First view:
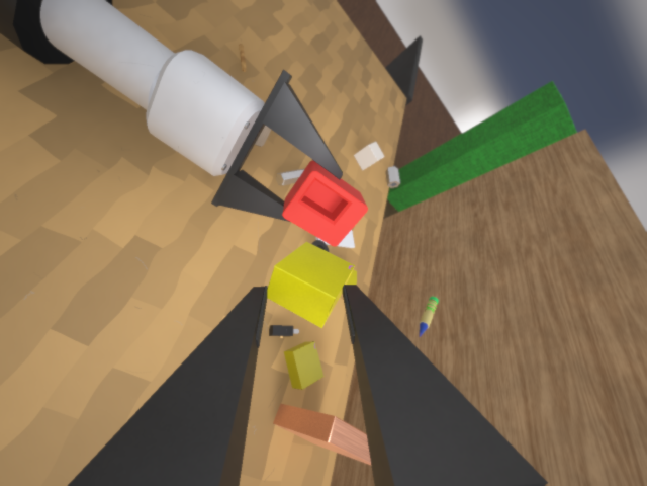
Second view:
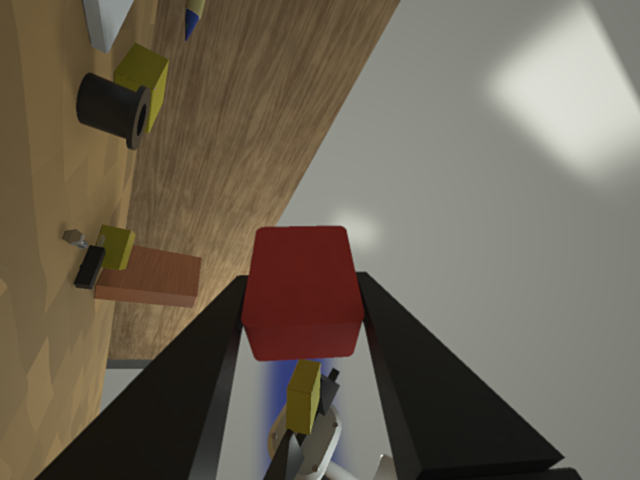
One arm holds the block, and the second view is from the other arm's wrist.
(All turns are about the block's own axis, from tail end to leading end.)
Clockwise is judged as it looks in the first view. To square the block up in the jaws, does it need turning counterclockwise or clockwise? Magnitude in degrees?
counterclockwise, 20 deg

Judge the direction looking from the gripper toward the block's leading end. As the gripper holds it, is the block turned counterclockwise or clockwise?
clockwise

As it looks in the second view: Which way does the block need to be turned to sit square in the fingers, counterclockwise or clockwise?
clockwise

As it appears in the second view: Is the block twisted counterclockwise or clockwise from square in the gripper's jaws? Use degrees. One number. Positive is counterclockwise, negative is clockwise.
20
